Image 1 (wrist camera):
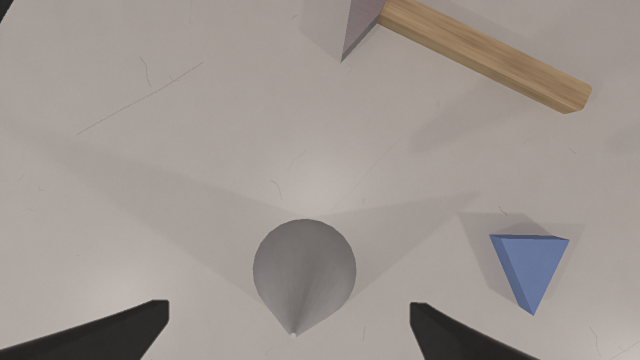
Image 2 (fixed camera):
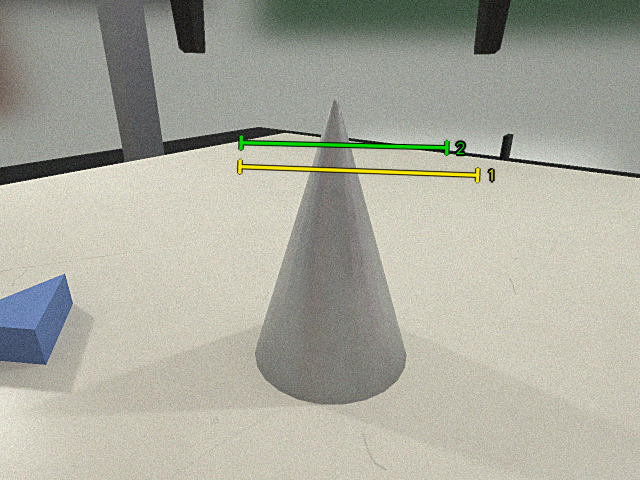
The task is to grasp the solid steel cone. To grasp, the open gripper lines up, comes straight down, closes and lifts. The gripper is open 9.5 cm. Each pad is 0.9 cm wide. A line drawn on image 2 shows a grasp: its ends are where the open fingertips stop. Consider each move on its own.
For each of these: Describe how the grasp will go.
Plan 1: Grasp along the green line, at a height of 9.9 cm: The fingers miss it, and close on air.
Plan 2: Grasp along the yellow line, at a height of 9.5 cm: It slips out as the fingers close.
